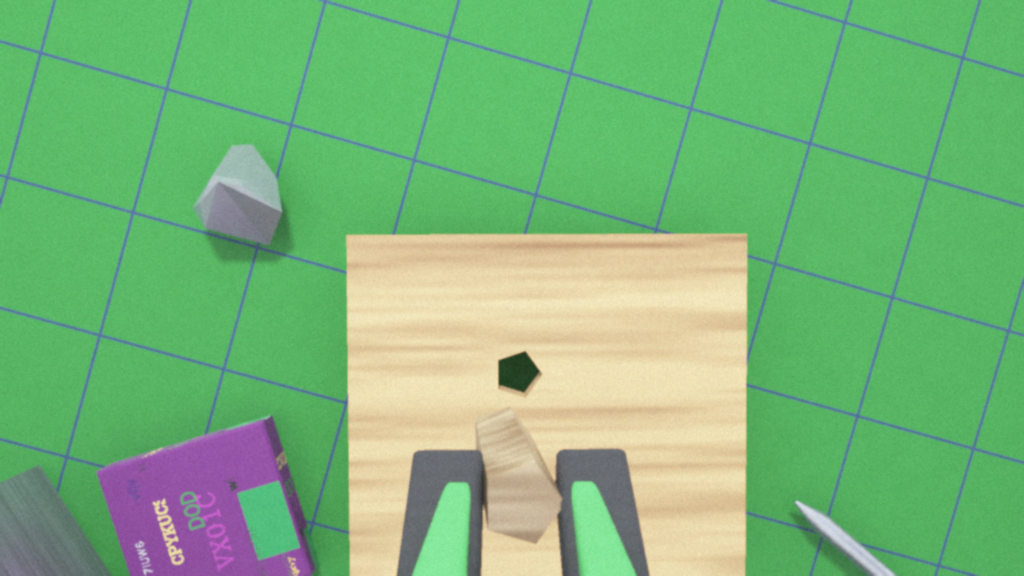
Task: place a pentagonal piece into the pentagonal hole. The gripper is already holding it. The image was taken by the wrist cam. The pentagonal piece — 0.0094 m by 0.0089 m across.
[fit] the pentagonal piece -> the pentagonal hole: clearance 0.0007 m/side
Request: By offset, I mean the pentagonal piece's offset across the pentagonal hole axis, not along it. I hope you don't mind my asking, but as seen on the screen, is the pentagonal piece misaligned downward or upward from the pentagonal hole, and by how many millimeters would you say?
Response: Downward, 1 mm
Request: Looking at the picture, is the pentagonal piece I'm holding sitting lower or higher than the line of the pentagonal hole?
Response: lower
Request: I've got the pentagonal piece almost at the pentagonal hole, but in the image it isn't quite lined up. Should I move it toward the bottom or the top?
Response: top
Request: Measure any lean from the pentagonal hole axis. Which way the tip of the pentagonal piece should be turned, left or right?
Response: It should be turned to the right.
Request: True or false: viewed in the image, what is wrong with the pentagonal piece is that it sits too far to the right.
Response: False
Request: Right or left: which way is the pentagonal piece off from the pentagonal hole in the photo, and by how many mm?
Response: Left, 5 mm
